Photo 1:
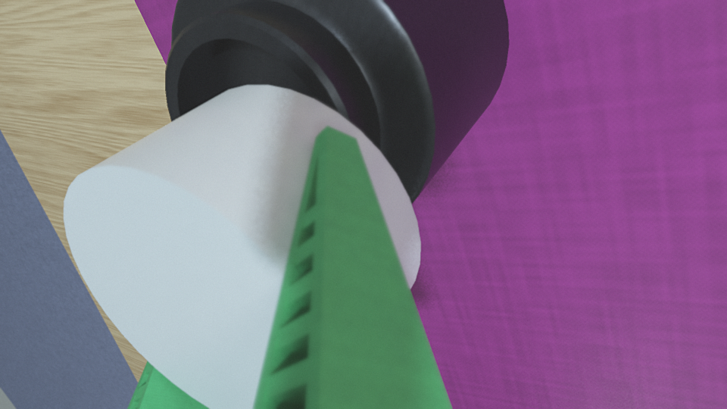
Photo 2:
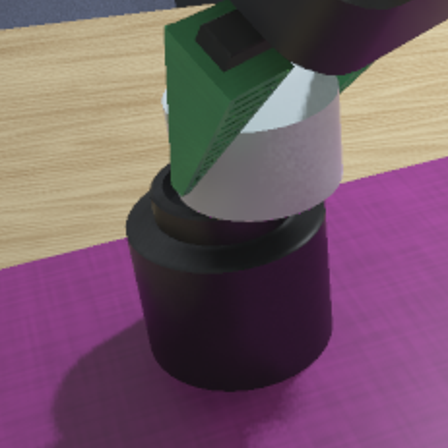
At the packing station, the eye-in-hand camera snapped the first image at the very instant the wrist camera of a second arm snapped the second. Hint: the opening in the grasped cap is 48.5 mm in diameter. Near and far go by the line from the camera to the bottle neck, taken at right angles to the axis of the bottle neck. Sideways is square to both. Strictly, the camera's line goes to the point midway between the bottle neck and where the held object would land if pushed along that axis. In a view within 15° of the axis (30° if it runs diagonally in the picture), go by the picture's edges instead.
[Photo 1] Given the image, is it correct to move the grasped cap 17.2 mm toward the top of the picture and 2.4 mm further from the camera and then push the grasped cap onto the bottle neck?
Yes. It's already straight, so go ahead.

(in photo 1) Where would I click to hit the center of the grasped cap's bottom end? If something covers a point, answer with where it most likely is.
[296, 213]

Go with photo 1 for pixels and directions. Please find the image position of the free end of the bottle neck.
[252, 135]

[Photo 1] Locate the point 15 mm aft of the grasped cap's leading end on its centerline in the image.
[247, 260]

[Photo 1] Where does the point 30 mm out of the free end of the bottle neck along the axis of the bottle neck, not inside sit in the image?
[135, 216]

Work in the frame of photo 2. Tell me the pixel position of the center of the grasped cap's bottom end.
[259, 176]

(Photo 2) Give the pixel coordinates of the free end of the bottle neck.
[220, 179]

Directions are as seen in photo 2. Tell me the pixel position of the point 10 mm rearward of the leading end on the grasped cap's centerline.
[256, 148]

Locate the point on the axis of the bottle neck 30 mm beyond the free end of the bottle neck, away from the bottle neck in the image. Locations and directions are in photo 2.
[209, 95]

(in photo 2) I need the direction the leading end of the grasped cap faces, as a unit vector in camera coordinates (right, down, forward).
[0.08, 0.80, 0.59]

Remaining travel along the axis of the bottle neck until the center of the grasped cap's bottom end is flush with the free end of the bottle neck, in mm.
6.4 mm

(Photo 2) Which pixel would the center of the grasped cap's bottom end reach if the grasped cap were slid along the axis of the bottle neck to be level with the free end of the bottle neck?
[261, 193]

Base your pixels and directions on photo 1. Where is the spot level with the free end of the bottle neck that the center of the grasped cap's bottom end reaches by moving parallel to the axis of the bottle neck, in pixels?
[314, 196]
